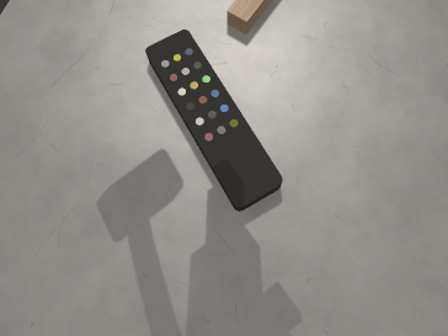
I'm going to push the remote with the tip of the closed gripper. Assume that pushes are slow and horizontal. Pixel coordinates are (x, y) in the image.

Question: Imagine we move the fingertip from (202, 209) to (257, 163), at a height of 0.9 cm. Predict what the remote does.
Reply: It slides, and turns counterclockwise by about 25° (seen from above).
